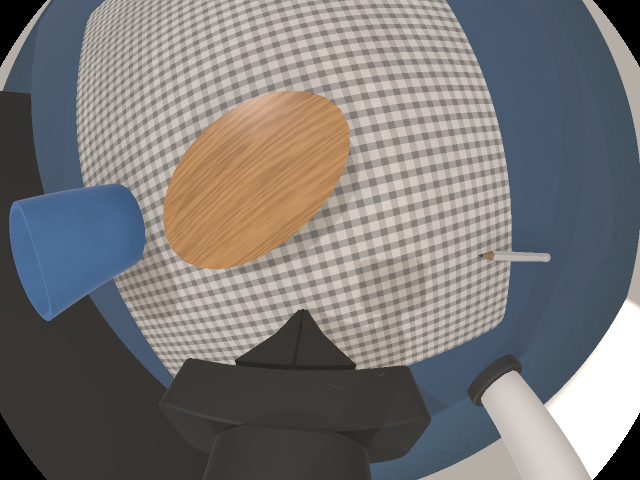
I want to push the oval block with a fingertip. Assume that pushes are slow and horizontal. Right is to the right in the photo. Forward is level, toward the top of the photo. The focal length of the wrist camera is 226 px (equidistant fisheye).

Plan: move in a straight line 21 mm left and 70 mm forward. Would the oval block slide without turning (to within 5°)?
Yes

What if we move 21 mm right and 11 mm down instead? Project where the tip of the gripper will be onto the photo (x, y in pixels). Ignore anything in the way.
(330, 305)

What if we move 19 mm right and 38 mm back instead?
(327, 350)
